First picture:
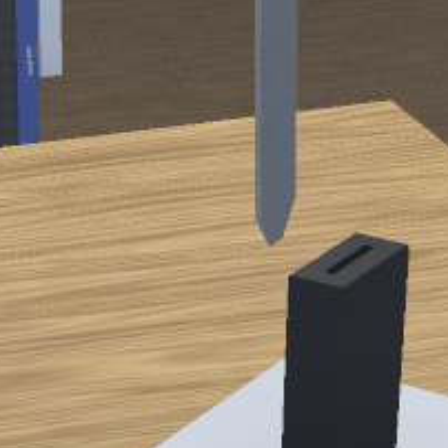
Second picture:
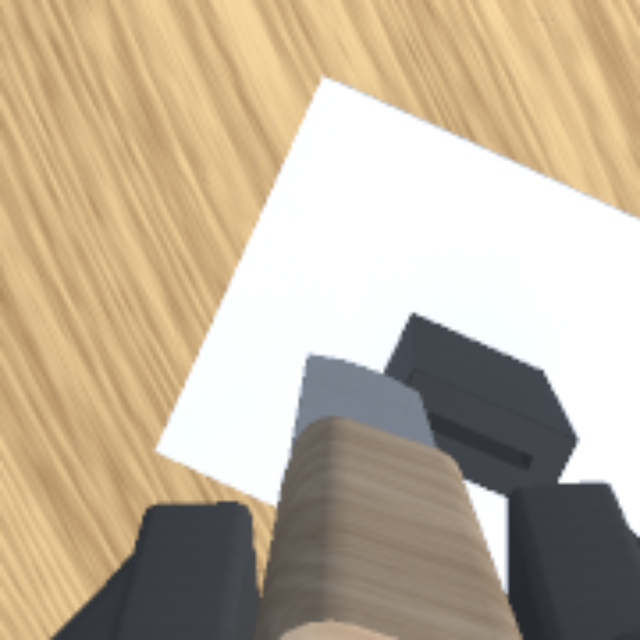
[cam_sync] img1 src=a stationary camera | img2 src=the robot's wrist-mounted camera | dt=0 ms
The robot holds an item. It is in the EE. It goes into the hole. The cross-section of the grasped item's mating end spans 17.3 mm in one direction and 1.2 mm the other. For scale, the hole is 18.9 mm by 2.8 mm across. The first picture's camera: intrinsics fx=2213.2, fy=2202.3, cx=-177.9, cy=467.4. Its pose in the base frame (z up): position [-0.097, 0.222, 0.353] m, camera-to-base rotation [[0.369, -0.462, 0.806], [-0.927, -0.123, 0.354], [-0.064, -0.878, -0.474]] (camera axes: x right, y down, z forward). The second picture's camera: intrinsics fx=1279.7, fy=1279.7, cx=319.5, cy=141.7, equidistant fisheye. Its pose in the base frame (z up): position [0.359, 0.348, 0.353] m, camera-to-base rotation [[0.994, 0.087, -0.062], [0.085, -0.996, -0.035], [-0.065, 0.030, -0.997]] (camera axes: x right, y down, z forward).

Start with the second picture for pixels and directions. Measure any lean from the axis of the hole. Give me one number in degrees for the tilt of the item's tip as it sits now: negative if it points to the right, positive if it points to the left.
+3°
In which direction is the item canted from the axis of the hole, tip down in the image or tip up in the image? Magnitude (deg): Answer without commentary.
2° down
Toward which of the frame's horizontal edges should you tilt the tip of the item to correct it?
Toward the top edge
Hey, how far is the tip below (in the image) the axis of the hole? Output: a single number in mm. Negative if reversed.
-14.8
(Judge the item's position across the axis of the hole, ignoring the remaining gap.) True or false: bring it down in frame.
True
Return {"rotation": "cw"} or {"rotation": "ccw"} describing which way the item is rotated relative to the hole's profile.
{"rotation": "ccw"}
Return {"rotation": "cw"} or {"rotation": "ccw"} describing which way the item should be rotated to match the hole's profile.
{"rotation": "cw"}
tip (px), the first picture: (275, 241)
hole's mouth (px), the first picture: (349, 259)
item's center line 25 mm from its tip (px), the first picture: (276, 132)
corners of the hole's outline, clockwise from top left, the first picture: (323, 272), (364, 244), (375, 247), (334, 274)
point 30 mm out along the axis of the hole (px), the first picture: (356, 134)
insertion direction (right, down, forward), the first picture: [0.06, 0.88, 0.47]
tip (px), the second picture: (361, 367)
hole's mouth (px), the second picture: (479, 441)
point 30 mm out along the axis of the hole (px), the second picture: (491, 496)
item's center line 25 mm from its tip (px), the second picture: (364, 399)
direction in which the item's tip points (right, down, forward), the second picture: [0.02, 0.01, 1.00]
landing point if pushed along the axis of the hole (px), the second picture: (364, 353)
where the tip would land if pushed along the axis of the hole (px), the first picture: (274, 288)
